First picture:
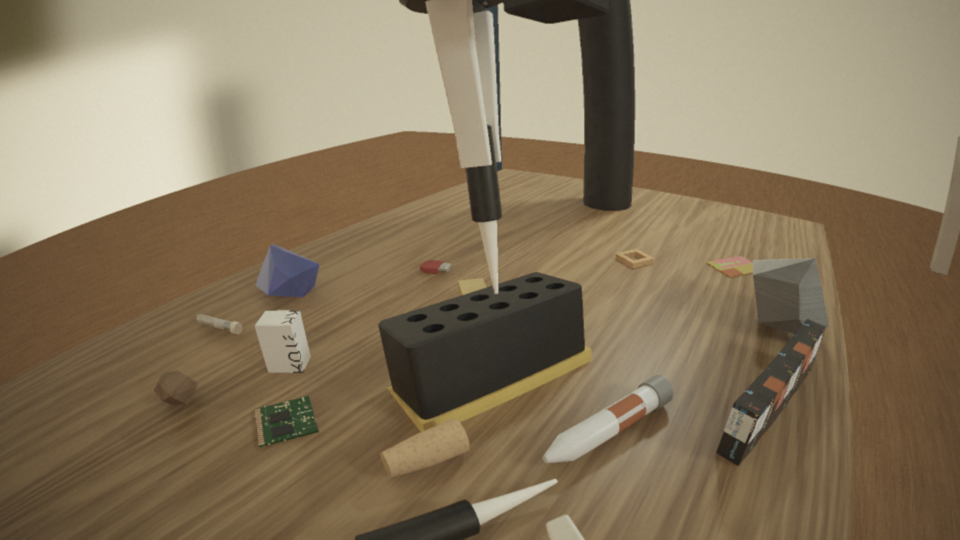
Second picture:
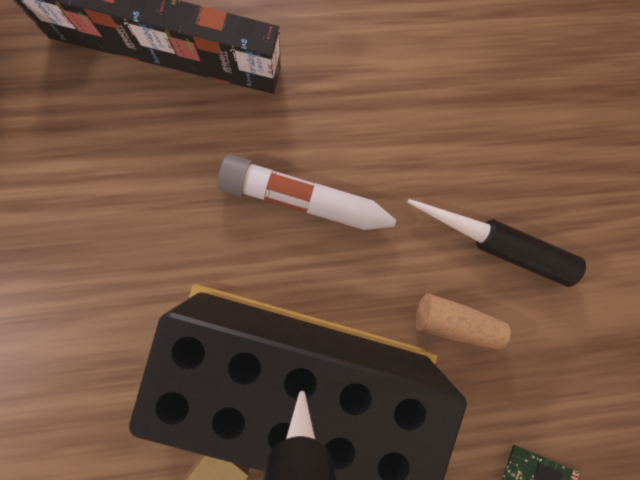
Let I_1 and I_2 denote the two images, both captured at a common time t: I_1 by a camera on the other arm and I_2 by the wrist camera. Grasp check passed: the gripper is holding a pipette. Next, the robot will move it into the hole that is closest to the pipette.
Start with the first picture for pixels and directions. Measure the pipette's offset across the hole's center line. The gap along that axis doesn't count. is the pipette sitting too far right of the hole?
no
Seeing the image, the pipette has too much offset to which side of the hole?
The left
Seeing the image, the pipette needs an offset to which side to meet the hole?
The right
